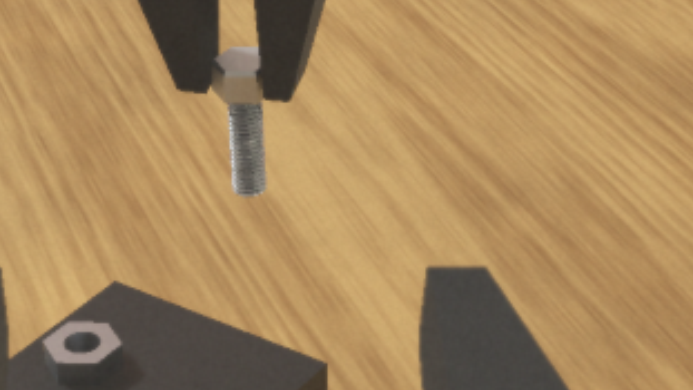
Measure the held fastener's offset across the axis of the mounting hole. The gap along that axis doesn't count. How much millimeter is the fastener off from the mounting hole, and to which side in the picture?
30.4 mm to the right

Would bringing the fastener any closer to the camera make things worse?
No

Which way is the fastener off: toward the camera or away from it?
Away from the camera, 21.8 mm.
